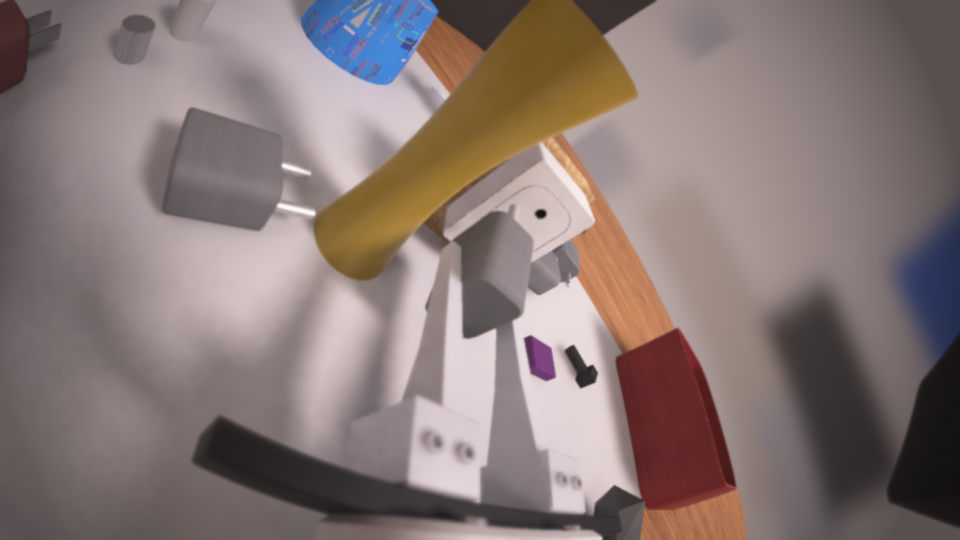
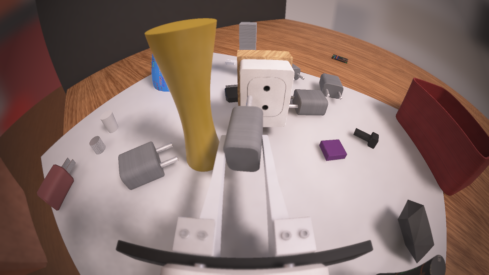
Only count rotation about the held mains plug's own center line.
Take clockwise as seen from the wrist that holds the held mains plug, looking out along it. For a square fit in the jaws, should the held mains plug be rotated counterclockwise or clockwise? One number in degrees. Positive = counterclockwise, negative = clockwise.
-4

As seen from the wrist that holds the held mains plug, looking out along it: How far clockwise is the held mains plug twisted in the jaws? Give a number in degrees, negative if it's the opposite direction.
-4

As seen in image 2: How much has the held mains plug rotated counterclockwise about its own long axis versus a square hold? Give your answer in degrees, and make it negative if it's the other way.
+4
